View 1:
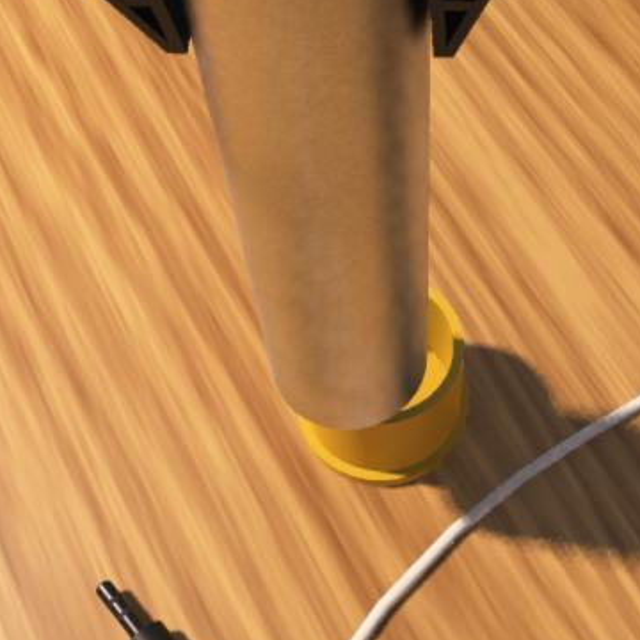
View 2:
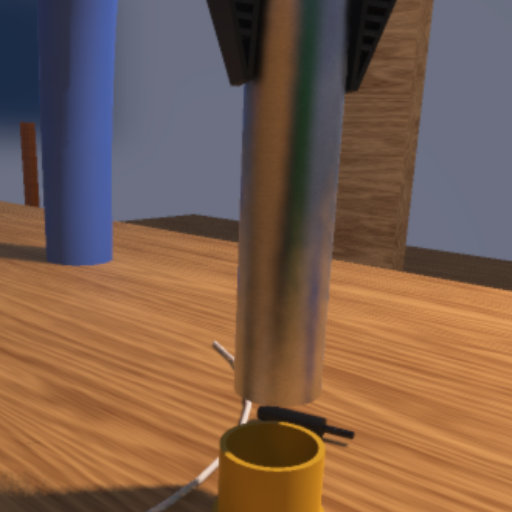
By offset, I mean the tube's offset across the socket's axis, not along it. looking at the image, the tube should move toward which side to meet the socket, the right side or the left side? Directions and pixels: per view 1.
the right side

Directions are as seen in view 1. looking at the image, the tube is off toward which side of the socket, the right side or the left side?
the left side

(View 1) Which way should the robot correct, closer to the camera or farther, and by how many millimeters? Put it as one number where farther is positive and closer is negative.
+9.3 mm

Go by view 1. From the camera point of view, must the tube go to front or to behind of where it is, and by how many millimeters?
To behind, 9.3 mm
